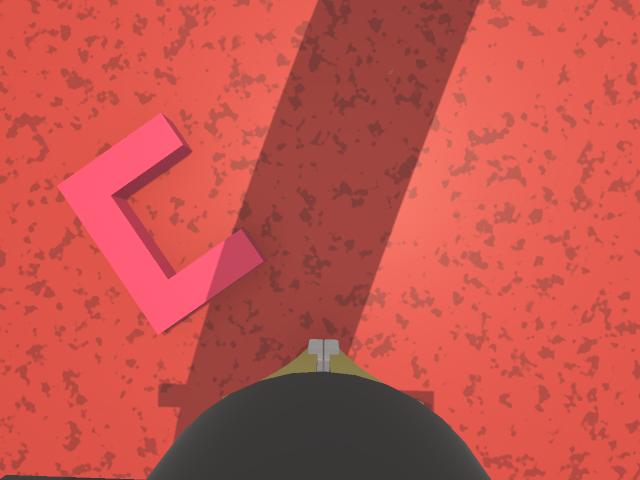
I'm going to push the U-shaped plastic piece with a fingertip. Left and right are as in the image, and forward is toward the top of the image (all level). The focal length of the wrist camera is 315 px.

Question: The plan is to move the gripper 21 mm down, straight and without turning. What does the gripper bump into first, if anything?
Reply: The table
